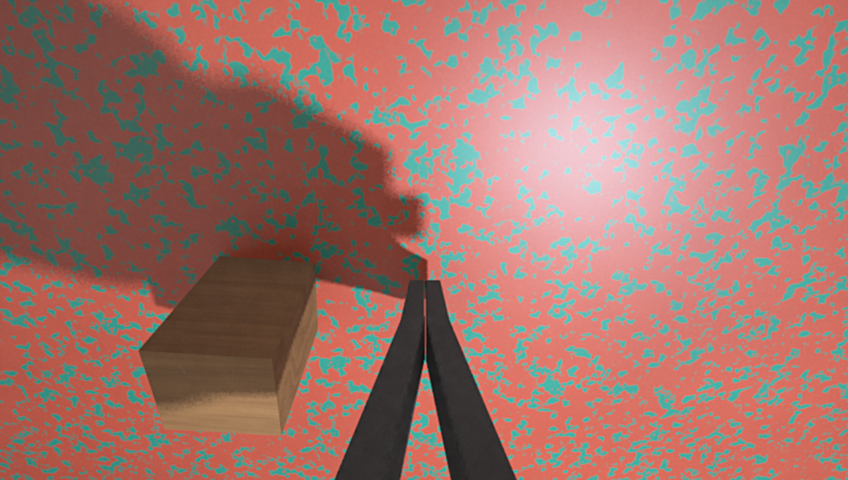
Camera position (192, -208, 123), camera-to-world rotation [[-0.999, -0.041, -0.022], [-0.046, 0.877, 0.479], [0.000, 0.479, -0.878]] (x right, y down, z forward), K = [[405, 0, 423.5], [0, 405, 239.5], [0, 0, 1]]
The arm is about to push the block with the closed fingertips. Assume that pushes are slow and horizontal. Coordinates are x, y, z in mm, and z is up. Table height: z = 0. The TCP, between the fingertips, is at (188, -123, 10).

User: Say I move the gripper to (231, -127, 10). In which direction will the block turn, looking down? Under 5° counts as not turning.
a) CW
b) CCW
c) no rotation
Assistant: b
